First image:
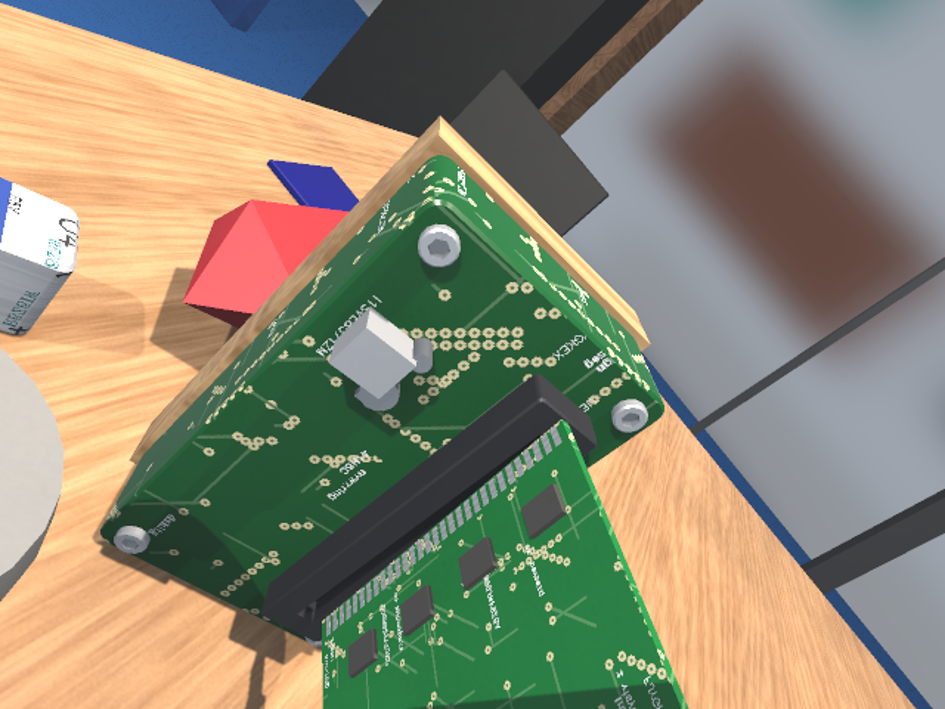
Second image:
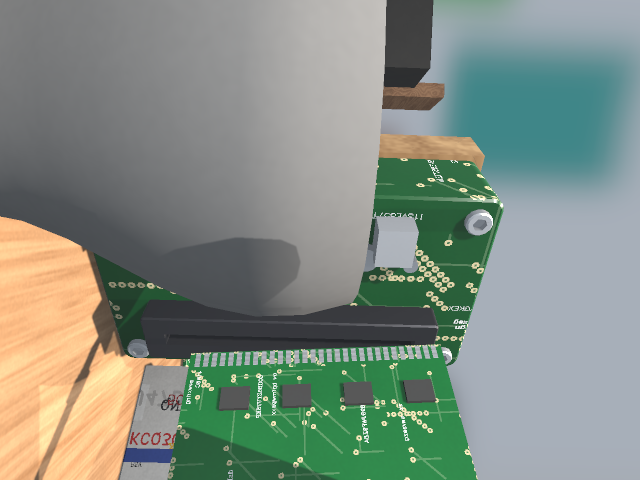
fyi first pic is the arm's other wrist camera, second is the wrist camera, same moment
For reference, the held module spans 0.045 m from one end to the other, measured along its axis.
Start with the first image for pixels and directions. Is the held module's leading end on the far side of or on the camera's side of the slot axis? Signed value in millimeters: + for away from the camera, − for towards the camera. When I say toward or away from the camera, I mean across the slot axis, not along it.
-6.1

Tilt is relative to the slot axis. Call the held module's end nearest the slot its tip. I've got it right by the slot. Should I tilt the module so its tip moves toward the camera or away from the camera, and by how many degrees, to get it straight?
Tip away from the camera, 4°

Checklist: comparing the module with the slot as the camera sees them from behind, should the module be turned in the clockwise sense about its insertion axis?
Yes

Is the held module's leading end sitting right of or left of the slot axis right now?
Right

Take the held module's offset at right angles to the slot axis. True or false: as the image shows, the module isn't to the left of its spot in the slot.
True

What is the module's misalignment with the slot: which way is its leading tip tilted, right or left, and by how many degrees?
Left, 9 degrees

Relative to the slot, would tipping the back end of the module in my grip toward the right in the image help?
No
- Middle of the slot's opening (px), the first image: (414, 538)
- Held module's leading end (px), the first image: (433, 530)
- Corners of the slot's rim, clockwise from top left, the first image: (297, 614), (539, 434), (554, 447), (312, 622)
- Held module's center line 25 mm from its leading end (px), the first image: (457, 673)
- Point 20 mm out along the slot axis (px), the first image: (408, 639)
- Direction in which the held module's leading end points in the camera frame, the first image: [-0.18, -0.61, 0.77]
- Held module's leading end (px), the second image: (316, 349)
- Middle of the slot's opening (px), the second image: (290, 343)
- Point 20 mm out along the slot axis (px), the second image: (285, 411)
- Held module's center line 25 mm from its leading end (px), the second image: (321, 453)
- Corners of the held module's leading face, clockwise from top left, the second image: (195, 352), (436, 343), (434, 347), (196, 356)
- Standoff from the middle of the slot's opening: 3.5 mm
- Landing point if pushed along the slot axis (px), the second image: (317, 339)
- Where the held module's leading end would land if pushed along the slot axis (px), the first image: (433, 515)
